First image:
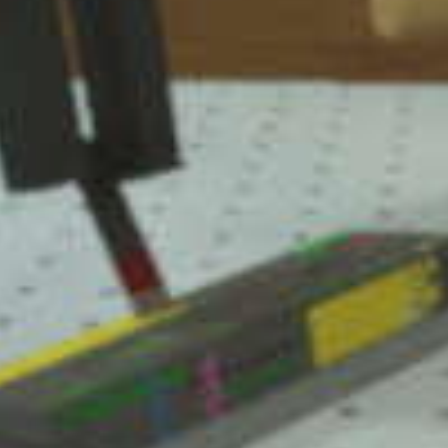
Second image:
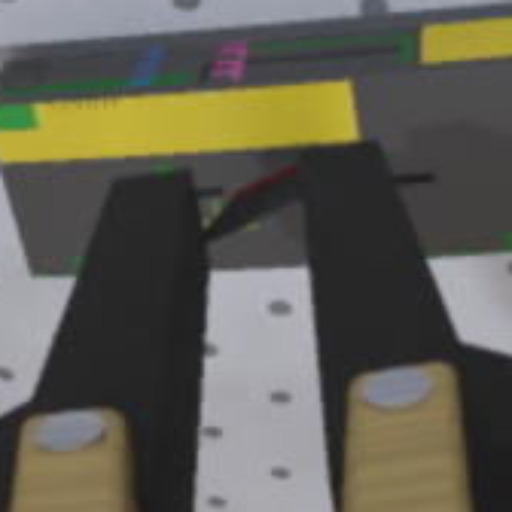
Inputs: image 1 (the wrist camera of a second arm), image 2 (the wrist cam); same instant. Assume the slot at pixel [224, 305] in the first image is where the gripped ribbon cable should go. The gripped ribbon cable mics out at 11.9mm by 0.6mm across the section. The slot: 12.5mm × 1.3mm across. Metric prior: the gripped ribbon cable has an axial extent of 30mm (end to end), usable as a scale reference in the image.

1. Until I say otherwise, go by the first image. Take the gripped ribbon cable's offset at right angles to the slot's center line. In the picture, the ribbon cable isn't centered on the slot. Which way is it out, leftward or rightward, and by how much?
Leftward, 10.5 mm

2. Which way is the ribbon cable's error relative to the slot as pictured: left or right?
Left

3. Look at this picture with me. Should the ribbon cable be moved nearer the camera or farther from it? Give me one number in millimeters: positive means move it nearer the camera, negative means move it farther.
-3.7 mm

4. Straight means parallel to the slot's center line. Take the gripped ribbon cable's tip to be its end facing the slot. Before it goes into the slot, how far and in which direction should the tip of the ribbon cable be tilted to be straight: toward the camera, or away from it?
17° away from the camera

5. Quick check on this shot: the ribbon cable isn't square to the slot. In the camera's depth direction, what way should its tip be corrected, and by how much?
Away from the camera, 17°

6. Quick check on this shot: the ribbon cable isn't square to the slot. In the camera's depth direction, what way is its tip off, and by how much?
Toward the camera, 17°

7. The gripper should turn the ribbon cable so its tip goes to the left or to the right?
So the tip goes to the left.

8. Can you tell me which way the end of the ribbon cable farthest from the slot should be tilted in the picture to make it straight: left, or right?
Right

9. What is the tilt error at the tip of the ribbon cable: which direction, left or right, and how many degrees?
Right, 14°
